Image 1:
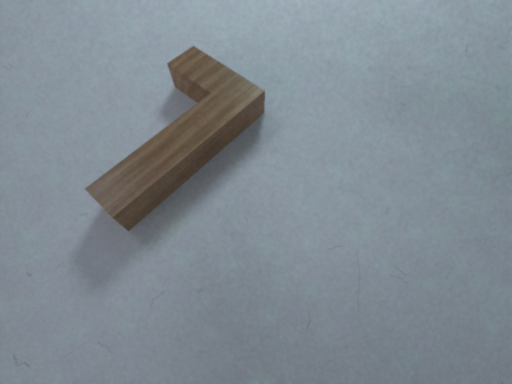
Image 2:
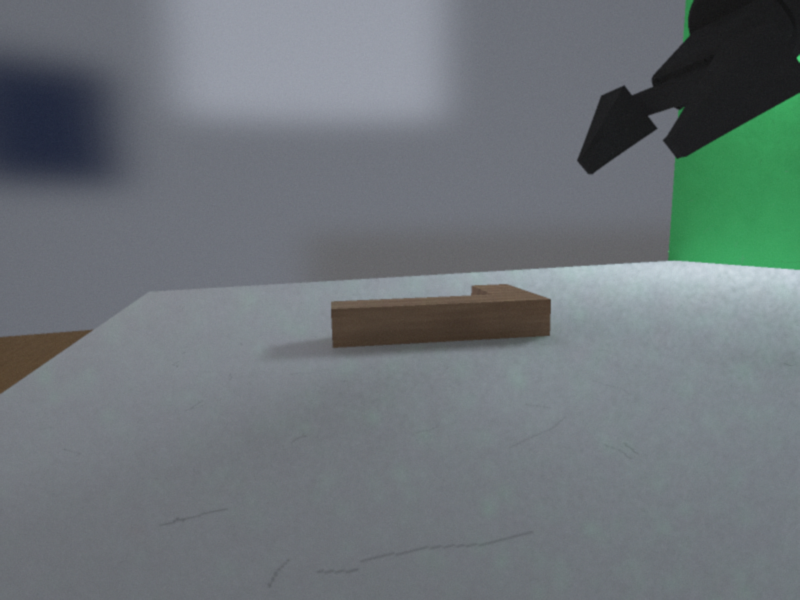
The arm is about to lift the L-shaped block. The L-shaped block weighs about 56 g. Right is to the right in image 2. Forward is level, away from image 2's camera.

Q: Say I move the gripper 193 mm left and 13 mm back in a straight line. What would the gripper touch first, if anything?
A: Nothing
